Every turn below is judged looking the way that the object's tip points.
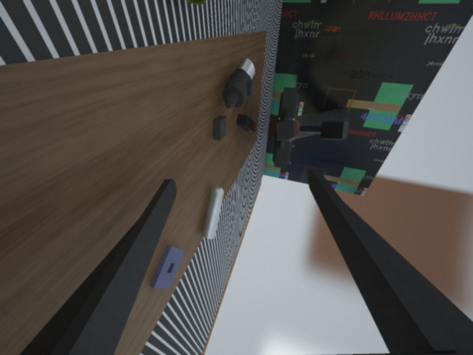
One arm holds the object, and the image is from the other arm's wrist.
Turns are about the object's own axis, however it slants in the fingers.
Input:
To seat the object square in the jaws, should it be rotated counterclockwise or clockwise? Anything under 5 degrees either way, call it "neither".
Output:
Counterclockwise

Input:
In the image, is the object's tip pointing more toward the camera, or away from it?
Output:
Toward

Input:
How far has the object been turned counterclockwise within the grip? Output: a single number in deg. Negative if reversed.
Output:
-11.6
